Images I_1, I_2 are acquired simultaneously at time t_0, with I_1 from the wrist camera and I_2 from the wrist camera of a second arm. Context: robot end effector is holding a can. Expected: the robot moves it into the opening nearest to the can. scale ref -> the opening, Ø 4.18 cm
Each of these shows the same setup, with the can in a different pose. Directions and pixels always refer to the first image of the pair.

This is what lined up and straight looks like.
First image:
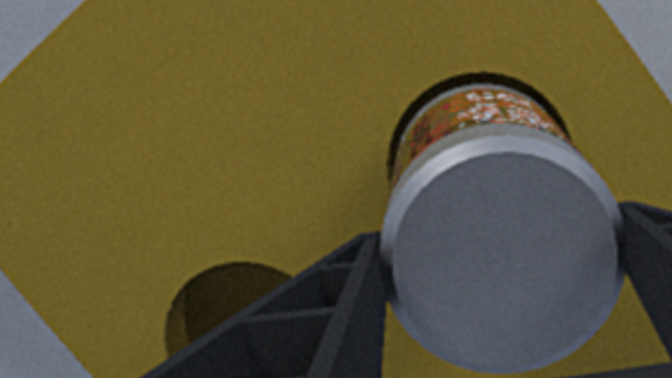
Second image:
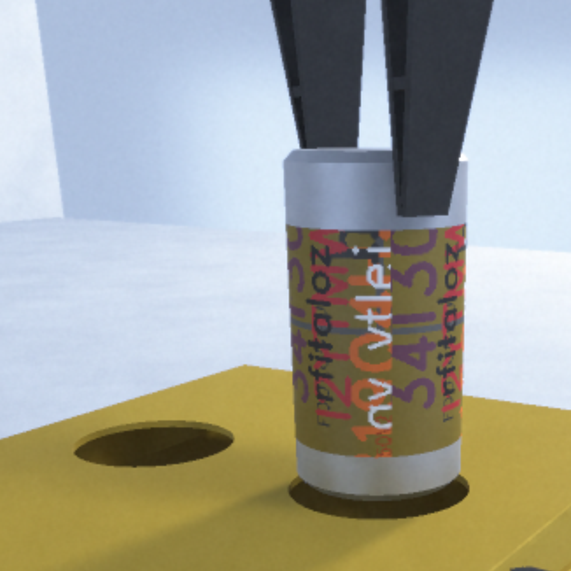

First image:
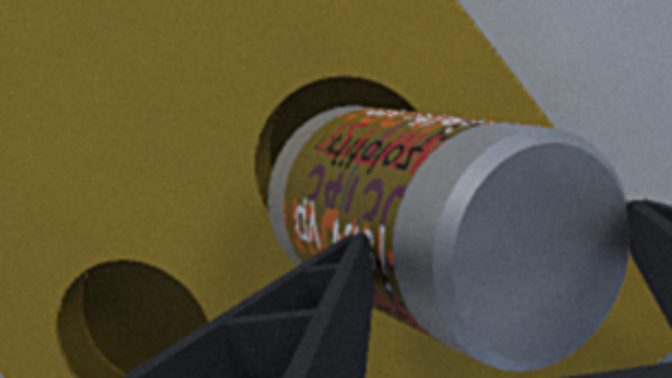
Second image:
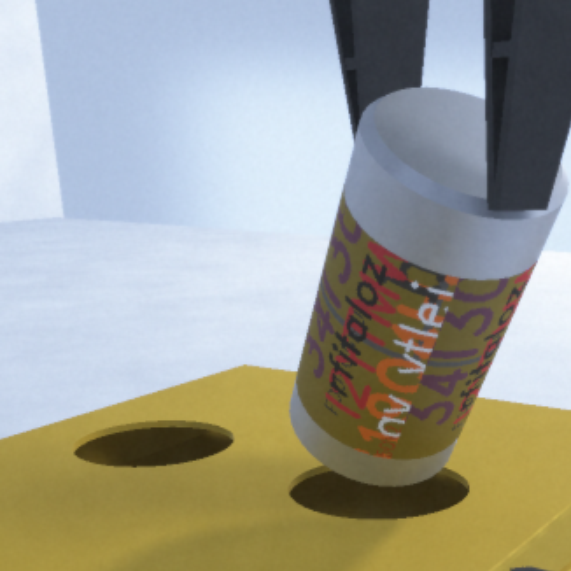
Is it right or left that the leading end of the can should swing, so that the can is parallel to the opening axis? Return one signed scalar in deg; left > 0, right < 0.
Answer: -31.2
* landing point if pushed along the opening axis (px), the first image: [354, 179]
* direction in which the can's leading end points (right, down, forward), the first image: [-0.58, -0.13, 0.81]
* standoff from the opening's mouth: 14.6 mm

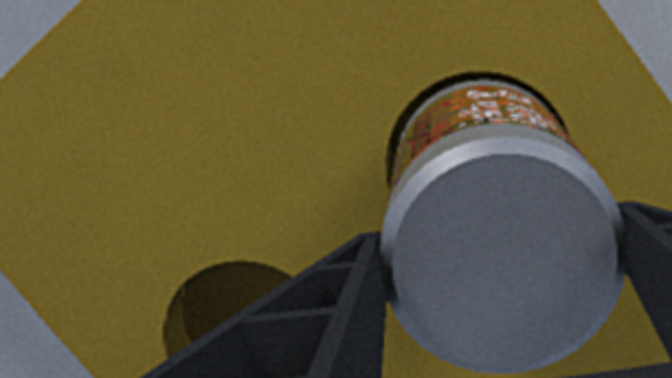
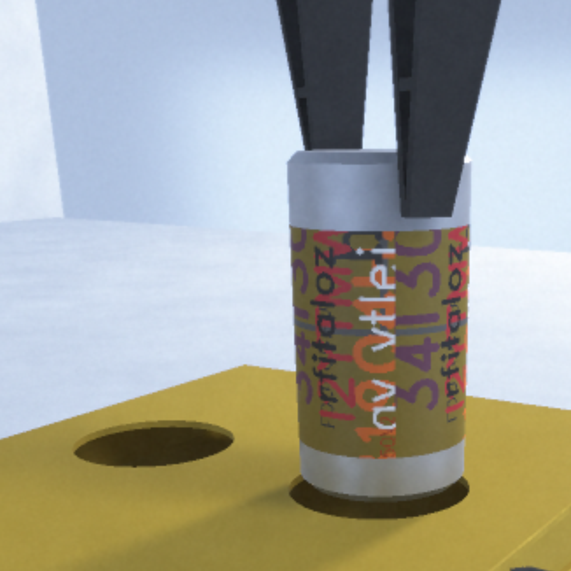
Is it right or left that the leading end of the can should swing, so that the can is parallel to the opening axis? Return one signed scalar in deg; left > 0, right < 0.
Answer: 0.2
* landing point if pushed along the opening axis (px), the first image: [481, 161]
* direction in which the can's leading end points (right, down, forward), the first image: [-0.08, -0.24, 0.97]
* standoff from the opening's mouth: 2.4 mm

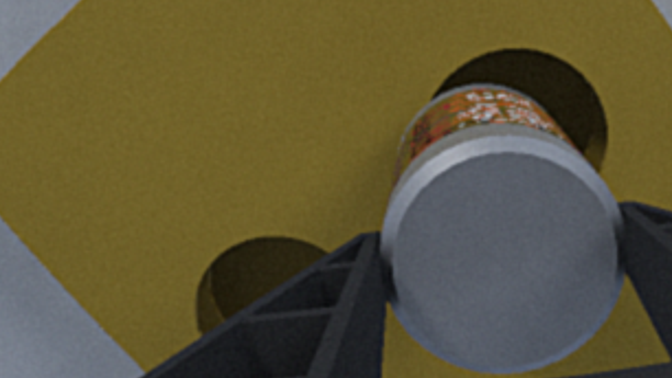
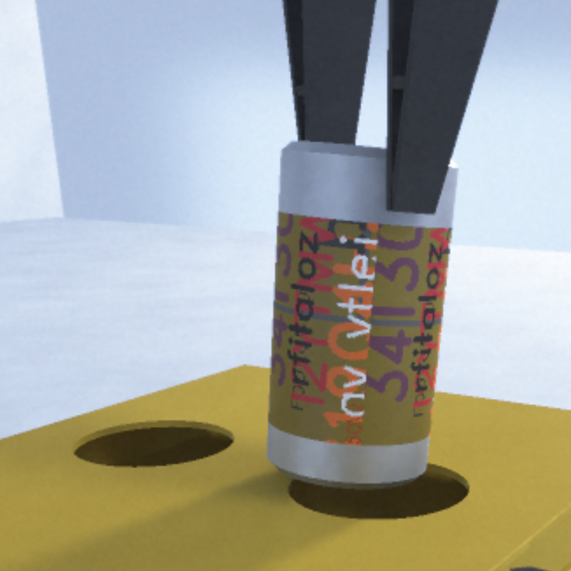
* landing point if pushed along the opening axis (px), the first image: [480, 164]
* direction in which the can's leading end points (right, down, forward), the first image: [-0.08, -0.23, 0.97]
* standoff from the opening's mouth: 2.9 mm
